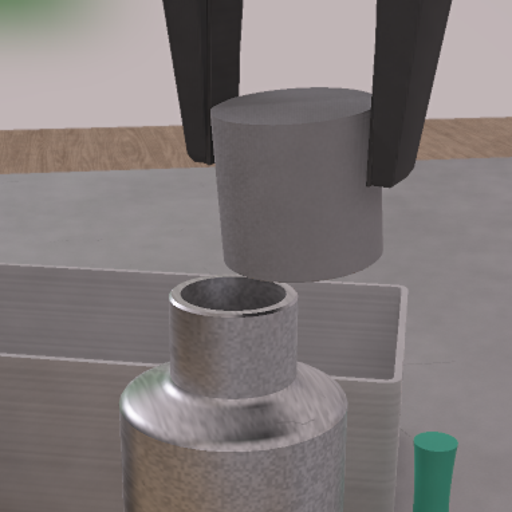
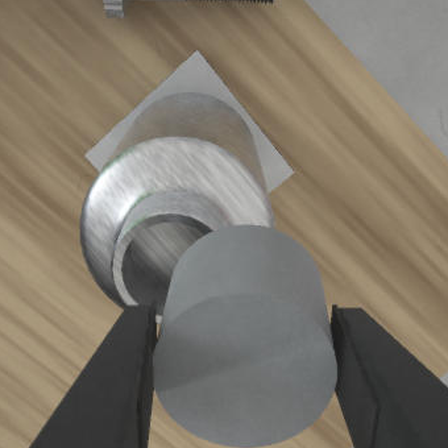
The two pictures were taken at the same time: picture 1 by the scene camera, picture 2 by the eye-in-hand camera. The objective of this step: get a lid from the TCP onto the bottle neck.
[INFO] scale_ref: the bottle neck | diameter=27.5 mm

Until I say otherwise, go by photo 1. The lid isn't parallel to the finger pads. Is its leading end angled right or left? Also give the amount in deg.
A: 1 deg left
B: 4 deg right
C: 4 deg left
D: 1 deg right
B

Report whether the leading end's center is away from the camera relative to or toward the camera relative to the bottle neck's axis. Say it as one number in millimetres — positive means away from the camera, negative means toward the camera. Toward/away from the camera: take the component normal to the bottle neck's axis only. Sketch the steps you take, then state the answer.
Photo 1: leading end at (303, 253), bottle neck at (233, 293)
Photo 2: leading end at (245, 296), bottle neck at (171, 271)
Let g be the gap along the axis, d the offset away from photo 1's camera, and s the offset to the right in photo 1
s ≈ 14.3 mm
In photo 1 it looks 7.9 mm out along the axis: 0.95 g + 0.32 d - 0.01 s = 7.9
In photo 2 it looks 2.4 mm out along the axis: 0.35 g - 0.78 d - 0.52 s = 2.4
Solving: g = 11.0 mm, d = -7.7 mm
=> -7.7

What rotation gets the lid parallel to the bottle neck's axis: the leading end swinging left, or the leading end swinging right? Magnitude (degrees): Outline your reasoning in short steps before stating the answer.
Leading end at (303, 253)
30 mm back along its center line: (294, 104)
If it were straight, that would be at (306, 102)
The difference has a component of 12.6 px left
At about 5.26 px/mm, that's 12.6 / 5.26 = 2.4 mm
Its back end leans asin(2.4 / 30) = 5° that way, so its leading end points right
=> 5 deg left

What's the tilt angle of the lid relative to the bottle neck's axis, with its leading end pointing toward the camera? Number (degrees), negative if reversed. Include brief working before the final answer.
Leading end at (303, 253)
30 mm back along its center line: (294, 104)
If it were straight, that would be at (306, 102)
The difference has a component of 1.4 px toward the camera
At about 0.8 px/mm, that's 1.4 / 0.8 = 1.7 mm
Its back end leans asin(1.7 / 30) = 3° that way, so its leading end points away from the camera
=> -3

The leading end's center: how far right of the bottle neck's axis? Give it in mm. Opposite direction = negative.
14.3
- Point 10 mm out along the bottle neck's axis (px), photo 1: (233, 247)
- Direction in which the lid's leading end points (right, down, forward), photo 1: [0.07, 0.91, 0.40]
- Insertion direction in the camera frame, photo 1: [-0.01, 0.94, 0.35]
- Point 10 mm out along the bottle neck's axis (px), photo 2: (168, 288)
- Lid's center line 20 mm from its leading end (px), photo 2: (244, 345)
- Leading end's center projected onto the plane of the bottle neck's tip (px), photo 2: (244, 277)
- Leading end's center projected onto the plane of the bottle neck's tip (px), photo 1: (301, 305)
